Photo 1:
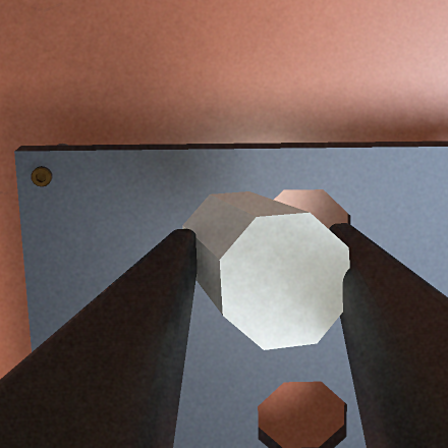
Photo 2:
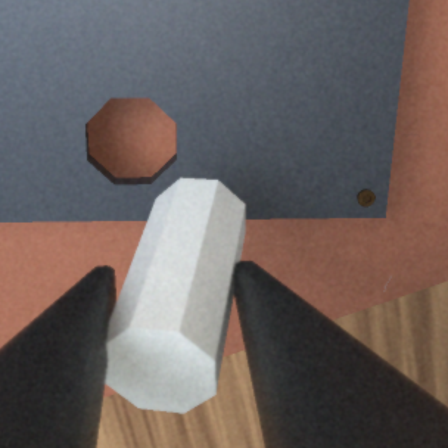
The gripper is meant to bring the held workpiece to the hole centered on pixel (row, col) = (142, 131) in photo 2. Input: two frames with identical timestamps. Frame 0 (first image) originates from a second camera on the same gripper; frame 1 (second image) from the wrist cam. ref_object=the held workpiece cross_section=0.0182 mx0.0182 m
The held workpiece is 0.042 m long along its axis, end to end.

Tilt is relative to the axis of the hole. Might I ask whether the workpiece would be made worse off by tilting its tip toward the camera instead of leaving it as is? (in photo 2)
Yes
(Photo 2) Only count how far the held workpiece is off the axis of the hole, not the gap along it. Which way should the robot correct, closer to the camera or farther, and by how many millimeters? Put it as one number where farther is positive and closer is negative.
-8.1 mm
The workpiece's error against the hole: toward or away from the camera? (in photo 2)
Away
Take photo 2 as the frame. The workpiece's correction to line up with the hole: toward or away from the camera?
Toward
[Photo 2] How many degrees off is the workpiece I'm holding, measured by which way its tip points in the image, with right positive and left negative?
12°
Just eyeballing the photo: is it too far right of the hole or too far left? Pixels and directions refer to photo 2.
It's too far right.
